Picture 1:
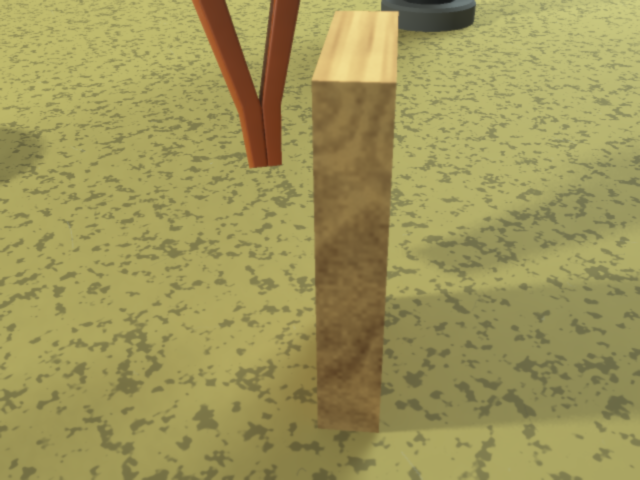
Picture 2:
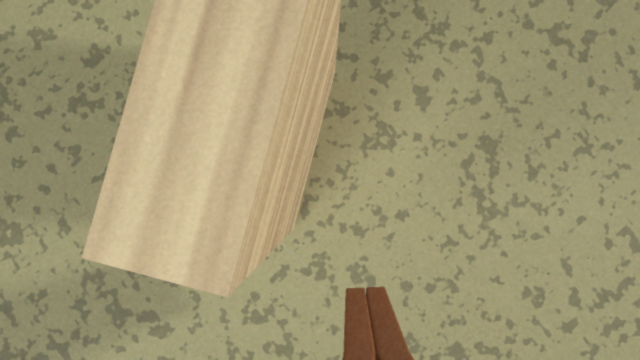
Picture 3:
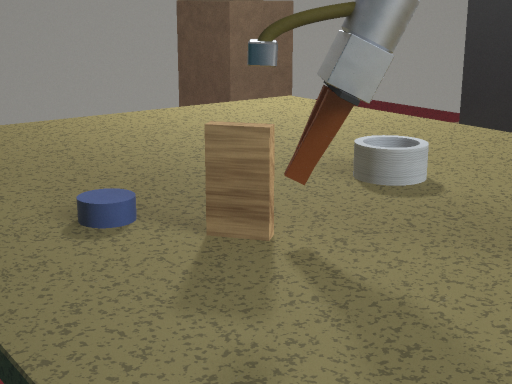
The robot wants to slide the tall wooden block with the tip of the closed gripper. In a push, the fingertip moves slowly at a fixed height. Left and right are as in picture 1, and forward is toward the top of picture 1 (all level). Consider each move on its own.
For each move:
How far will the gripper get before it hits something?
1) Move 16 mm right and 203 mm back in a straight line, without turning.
About 82 mm
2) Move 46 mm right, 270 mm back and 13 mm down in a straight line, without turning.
About 55 mm
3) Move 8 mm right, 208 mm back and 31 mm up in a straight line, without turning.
All the way
